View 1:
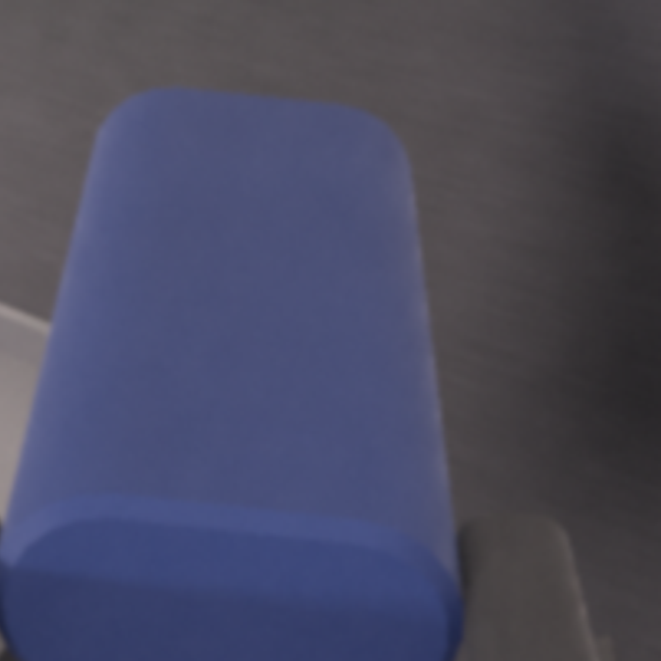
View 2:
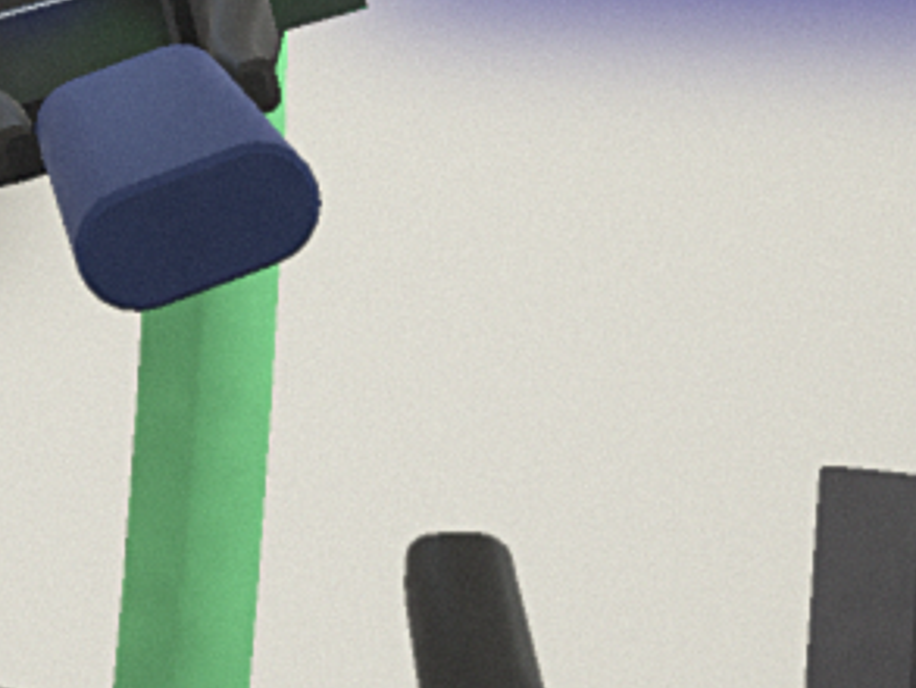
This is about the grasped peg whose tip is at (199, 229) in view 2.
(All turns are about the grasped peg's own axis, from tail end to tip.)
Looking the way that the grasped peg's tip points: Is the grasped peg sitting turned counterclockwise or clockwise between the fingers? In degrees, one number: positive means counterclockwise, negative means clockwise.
-5
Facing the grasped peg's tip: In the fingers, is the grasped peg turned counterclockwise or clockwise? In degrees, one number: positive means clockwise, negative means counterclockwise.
-5
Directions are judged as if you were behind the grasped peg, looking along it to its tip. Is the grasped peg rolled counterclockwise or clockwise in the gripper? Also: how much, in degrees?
clockwise, 5 deg
